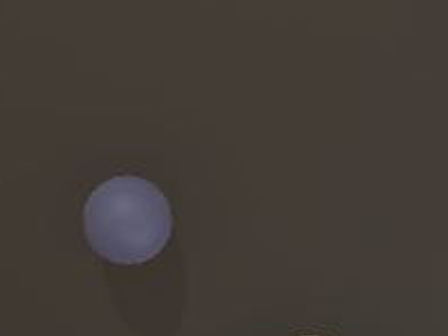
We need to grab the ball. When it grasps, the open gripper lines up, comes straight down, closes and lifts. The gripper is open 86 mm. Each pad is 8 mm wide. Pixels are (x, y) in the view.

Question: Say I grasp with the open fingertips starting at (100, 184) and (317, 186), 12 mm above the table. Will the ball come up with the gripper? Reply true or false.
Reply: false
